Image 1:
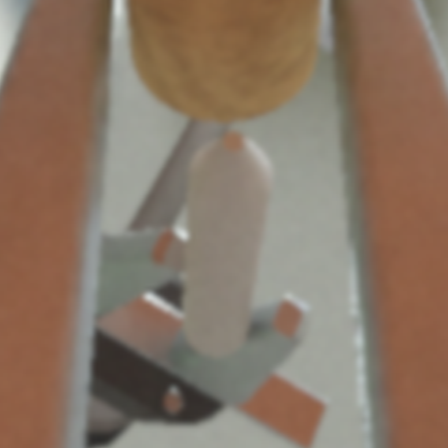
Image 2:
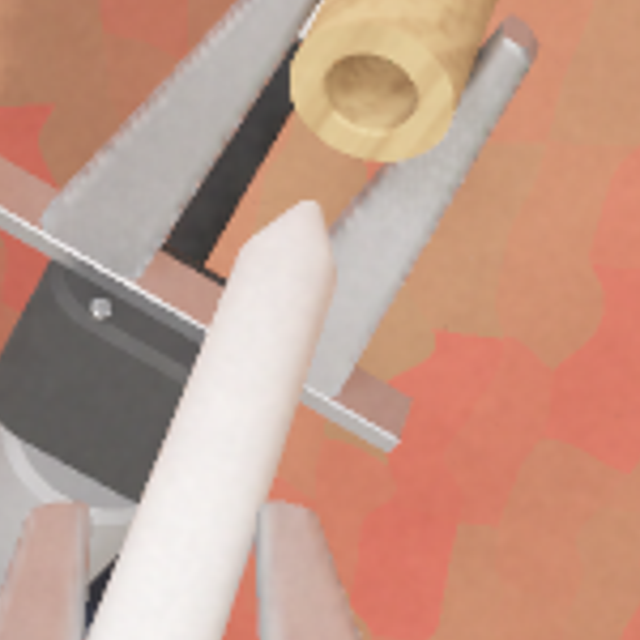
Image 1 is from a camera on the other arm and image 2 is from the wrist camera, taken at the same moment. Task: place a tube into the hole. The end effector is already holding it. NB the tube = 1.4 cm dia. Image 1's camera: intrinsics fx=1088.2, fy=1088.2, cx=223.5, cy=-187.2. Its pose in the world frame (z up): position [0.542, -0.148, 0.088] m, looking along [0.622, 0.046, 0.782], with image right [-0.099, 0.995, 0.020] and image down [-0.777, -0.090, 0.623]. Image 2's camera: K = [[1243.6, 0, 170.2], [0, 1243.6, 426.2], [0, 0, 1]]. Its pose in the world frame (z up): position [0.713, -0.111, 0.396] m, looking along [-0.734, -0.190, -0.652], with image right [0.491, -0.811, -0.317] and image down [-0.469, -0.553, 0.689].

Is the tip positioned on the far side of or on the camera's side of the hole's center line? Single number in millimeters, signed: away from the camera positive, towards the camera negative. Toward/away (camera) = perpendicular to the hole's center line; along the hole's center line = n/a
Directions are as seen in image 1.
0.9
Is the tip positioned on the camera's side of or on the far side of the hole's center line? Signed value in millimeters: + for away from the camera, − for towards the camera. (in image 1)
0.9
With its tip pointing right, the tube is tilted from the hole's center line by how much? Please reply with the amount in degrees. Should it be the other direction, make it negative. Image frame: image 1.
2
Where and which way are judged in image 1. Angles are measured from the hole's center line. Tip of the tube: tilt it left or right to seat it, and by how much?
Left by 2°
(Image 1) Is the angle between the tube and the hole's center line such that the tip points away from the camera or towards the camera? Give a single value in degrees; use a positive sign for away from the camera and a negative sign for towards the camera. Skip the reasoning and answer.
-4
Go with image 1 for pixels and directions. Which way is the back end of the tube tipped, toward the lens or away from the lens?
Away from the lens
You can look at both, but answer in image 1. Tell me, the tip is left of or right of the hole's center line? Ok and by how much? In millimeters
1.6 mm right
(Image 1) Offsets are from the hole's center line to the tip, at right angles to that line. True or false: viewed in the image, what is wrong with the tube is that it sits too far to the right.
True
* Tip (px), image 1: (234, 141)
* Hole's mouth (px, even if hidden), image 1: (223, 40)
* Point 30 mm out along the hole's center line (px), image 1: (223, 155)
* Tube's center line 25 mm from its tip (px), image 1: (227, 210)
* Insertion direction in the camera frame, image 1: [0.00, -0.75, -0.67]
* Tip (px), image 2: (309, 208)
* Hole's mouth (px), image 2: (370, 95)
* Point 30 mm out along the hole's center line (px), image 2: (310, 231)
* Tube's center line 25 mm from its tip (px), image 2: (263, 336)
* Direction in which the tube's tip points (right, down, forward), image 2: [0.30, -0.77, 0.57]
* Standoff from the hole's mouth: 27.3 mm
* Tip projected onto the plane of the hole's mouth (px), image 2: (363, 86)
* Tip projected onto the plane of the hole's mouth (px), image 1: (235, 35)
